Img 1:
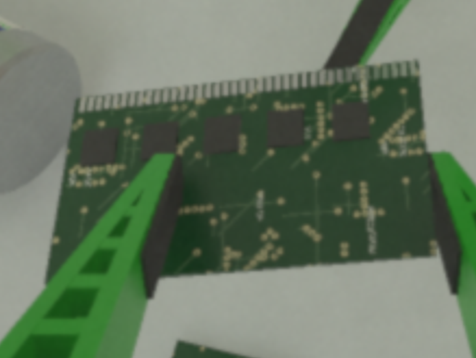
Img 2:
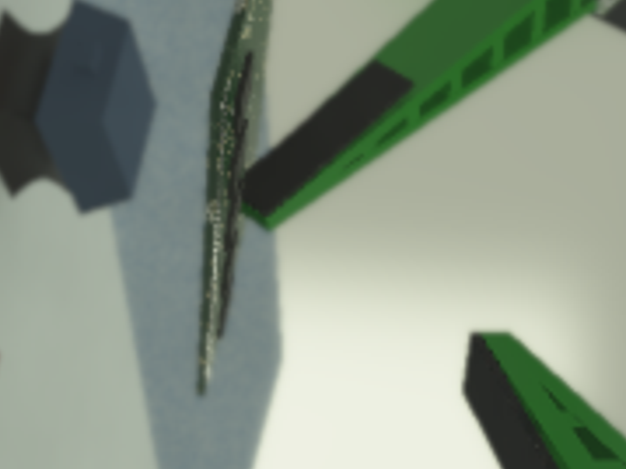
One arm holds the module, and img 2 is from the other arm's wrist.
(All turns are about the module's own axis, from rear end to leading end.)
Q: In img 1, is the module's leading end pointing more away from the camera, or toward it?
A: Away
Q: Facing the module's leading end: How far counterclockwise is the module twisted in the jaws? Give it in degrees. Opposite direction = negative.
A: -10
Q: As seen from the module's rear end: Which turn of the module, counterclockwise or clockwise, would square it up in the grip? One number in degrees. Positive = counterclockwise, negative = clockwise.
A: -10
